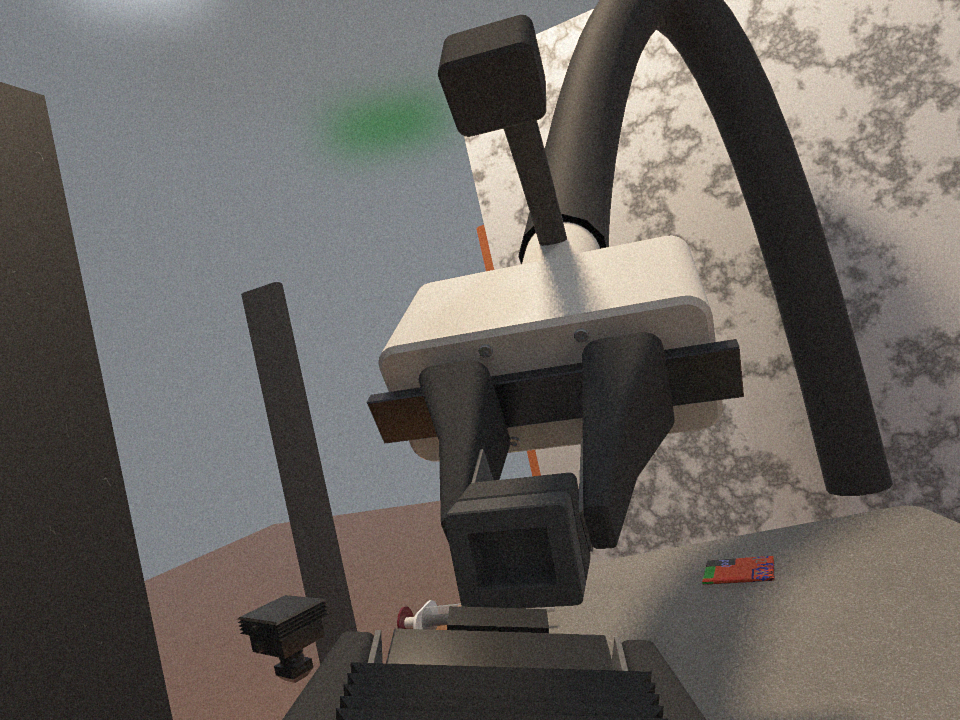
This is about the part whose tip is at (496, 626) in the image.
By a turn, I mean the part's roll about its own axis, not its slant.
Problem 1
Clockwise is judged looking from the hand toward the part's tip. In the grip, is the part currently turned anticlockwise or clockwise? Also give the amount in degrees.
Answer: 0°
